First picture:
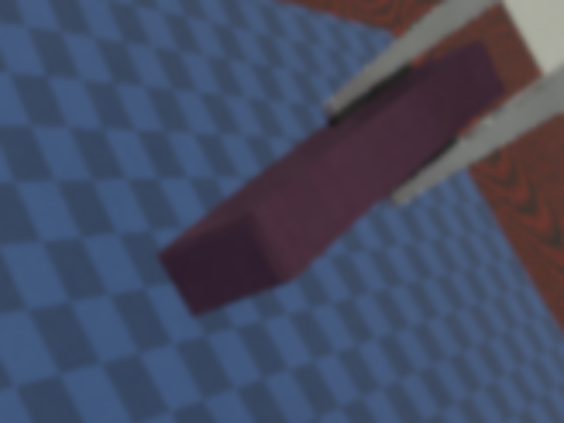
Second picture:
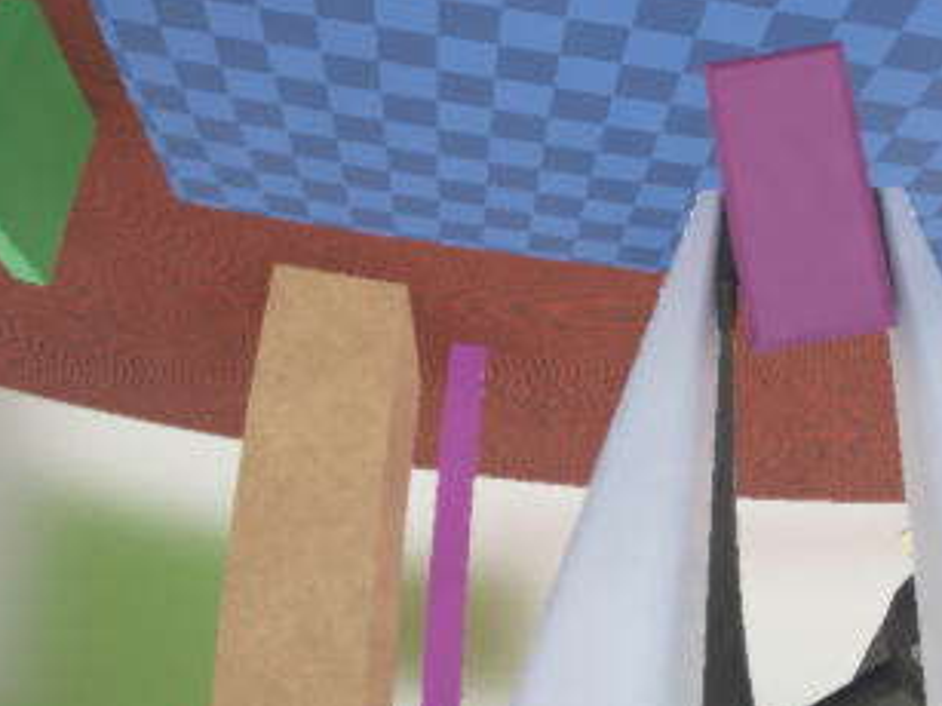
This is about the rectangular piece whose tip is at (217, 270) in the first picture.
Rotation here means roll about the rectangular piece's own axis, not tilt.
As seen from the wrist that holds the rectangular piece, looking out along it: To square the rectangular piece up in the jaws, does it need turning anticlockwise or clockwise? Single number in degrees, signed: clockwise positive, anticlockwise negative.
9.4
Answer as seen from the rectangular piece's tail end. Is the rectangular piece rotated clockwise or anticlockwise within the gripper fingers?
Anticlockwise
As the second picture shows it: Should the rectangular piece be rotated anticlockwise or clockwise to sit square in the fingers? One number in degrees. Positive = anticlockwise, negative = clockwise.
-9.4
